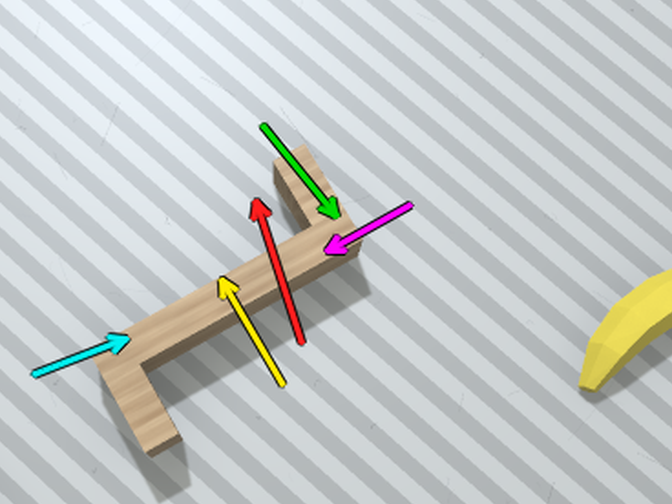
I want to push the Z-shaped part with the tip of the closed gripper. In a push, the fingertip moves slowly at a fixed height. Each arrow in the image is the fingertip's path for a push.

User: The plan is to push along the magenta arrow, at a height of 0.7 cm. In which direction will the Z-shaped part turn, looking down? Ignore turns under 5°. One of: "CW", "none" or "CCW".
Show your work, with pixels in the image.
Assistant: The push goes from [409, 205] to [327, 250].
In the image, it goes mostly left.
The center of mass is at [227, 301].
The push's line passes through the center of mass.
Pushing left, through the center of mass, slides it with almost no turn.
Answer: none
